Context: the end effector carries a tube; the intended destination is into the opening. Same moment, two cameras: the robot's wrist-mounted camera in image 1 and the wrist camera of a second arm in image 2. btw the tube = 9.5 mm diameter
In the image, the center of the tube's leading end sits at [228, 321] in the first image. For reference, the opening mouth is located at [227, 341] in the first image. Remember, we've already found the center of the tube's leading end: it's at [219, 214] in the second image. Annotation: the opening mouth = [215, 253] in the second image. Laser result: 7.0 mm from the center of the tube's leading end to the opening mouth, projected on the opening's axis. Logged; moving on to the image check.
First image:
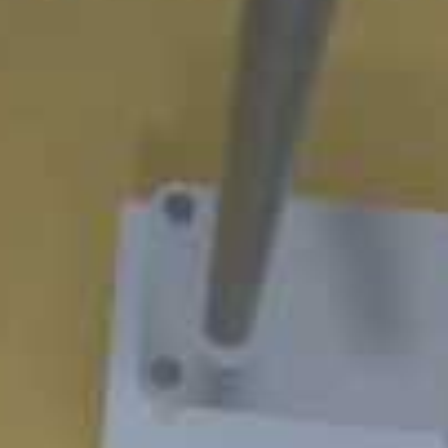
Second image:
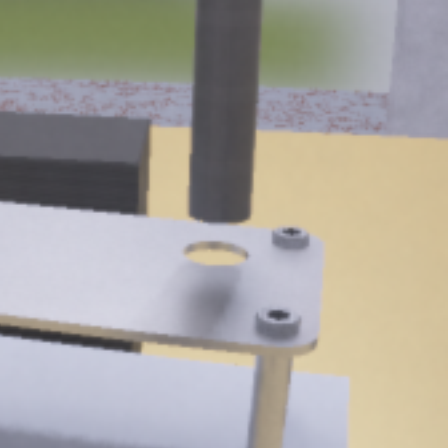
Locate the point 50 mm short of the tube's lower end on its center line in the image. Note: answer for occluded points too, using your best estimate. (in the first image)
[247, 221]

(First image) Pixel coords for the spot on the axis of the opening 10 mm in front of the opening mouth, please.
[229, 325]

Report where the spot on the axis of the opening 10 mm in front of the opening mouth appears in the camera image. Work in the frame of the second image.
[219, 191]

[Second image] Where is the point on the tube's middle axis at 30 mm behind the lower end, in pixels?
[228, 14]

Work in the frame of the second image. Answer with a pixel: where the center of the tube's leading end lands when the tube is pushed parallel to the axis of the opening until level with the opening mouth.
[216, 257]

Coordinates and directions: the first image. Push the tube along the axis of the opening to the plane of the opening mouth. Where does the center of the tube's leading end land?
[226, 333]

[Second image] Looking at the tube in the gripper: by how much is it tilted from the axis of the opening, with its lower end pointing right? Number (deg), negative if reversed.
1

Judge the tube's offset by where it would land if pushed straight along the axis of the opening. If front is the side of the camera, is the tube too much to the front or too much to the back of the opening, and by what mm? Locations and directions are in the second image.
Too much to the front, 1.7 mm.

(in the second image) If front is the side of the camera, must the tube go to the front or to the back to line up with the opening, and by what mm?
To the back, 1.7 mm.
